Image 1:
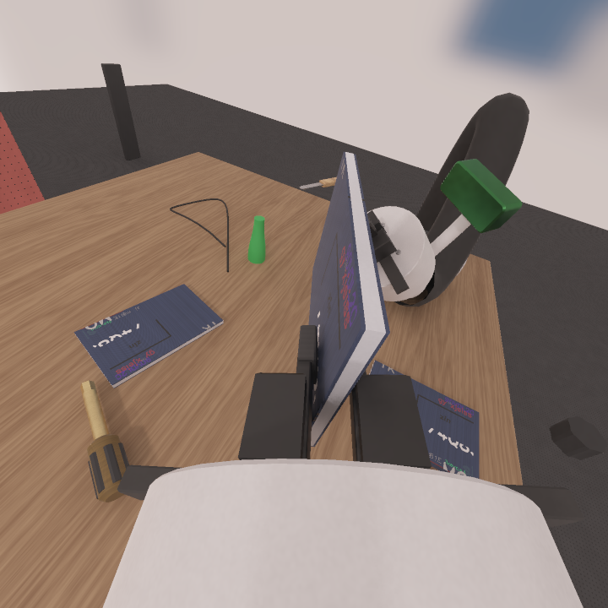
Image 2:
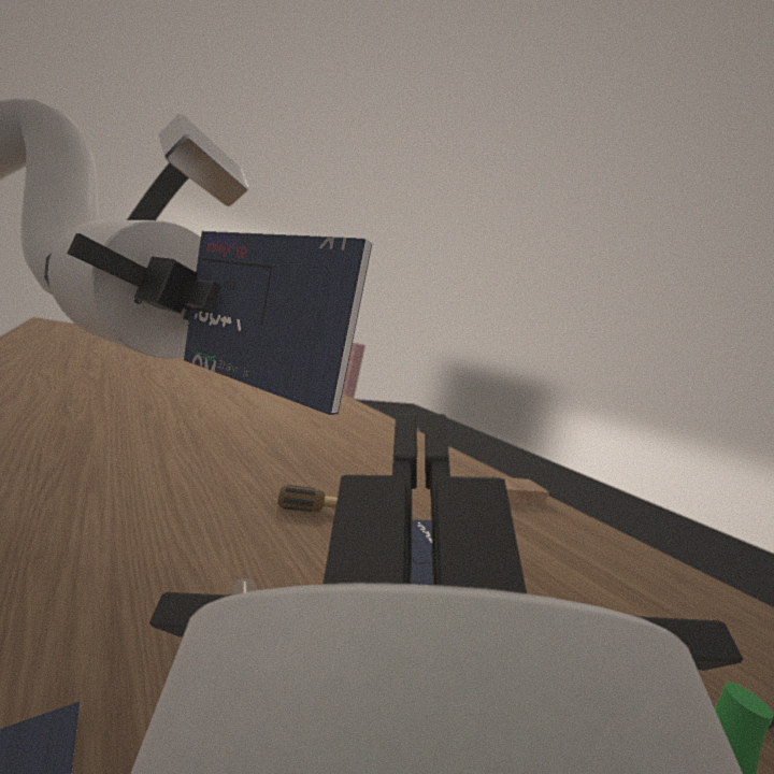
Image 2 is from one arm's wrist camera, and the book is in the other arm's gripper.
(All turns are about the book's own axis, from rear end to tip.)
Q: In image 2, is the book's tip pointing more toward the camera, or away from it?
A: Toward

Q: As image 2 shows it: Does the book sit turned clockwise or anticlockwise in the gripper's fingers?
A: Anticlockwise

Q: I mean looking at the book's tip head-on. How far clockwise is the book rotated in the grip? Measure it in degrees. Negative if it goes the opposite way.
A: -15

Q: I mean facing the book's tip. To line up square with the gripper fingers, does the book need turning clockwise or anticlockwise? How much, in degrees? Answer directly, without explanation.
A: 15° clockwise
